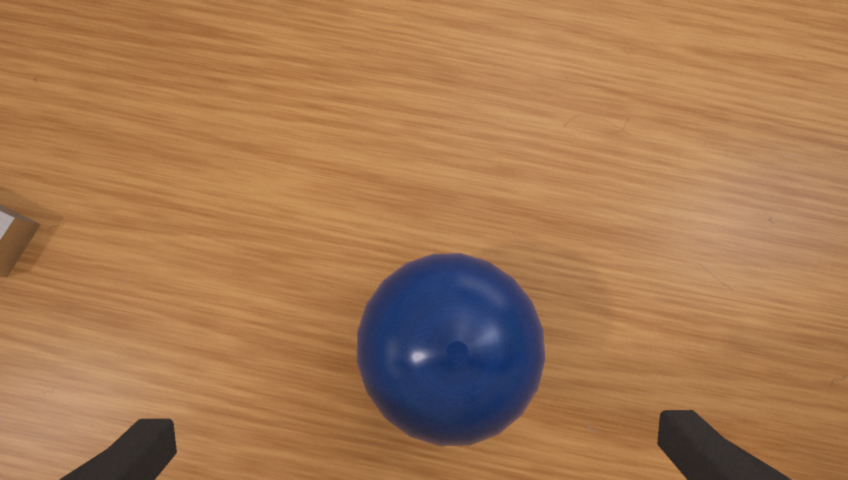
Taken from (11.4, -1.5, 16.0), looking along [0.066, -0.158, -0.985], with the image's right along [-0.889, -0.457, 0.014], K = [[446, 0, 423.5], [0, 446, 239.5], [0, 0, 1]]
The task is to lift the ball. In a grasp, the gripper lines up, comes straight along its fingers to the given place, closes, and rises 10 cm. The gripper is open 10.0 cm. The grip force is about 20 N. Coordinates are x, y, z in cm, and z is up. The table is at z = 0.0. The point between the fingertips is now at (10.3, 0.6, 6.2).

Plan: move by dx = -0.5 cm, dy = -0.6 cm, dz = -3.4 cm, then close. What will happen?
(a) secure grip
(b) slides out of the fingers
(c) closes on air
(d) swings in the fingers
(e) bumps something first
a

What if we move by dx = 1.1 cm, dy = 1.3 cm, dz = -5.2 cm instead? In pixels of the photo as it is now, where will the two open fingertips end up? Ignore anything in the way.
(211, 415) and (524, 410)

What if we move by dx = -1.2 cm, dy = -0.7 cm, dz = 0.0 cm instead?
(244, 429) and (722, 421)

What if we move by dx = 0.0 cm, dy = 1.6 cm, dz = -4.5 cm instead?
(227, 446) and (559, 440)
